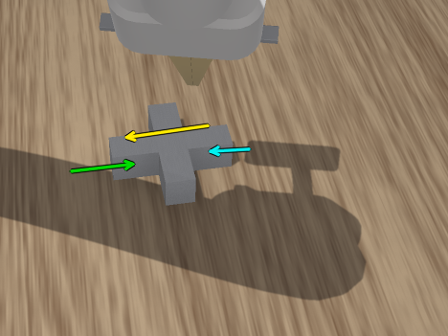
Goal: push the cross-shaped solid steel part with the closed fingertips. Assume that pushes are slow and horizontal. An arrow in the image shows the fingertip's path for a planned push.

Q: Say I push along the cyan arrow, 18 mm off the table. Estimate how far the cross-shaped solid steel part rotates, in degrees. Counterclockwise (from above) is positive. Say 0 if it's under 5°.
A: 0
